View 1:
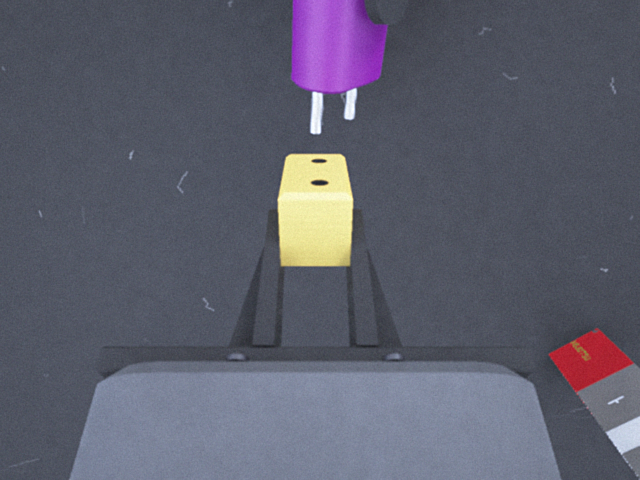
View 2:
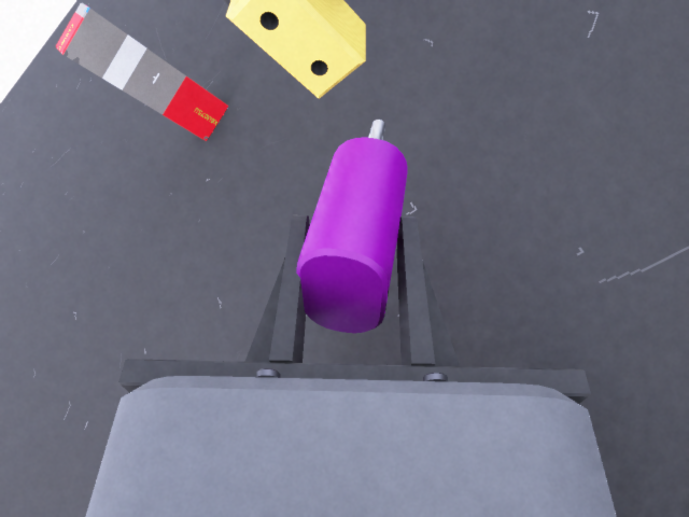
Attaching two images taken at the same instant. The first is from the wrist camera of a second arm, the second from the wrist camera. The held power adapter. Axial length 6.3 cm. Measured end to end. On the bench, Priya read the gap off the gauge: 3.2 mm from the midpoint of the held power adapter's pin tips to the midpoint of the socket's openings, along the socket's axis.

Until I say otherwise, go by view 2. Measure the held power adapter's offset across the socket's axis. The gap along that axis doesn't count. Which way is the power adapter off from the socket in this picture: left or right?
right
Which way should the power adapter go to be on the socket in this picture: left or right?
left
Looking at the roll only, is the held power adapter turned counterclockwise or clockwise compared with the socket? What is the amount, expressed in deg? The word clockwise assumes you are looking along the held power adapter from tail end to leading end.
clockwise, 42 deg
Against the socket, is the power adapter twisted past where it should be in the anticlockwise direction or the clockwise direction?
clockwise
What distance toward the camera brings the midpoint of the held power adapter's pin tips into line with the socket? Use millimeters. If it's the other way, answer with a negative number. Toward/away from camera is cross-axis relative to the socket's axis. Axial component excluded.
34
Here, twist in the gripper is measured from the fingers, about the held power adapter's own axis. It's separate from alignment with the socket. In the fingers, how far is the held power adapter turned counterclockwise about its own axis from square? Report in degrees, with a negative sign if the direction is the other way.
0
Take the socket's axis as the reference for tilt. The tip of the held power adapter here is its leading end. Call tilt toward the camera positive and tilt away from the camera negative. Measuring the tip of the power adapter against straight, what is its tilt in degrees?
-5°
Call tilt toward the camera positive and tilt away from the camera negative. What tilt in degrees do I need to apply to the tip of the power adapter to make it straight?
+5°
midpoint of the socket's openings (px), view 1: [319, 171]
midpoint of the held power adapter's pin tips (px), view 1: [332, 125]
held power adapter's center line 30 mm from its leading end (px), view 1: [339, 40]
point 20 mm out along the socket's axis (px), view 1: [319, 101]
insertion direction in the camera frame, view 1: [0.00, 0.88, 0.47]
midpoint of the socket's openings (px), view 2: [295, 45]
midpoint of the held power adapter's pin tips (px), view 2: [377, 149]
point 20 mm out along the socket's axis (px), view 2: [288, 89]
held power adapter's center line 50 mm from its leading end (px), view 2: [350, 259]
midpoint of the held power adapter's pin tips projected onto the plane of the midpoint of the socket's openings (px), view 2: [377, 142]
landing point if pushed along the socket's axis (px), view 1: [332, 133]
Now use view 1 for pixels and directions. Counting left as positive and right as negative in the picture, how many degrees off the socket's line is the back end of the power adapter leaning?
-3°
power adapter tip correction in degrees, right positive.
3
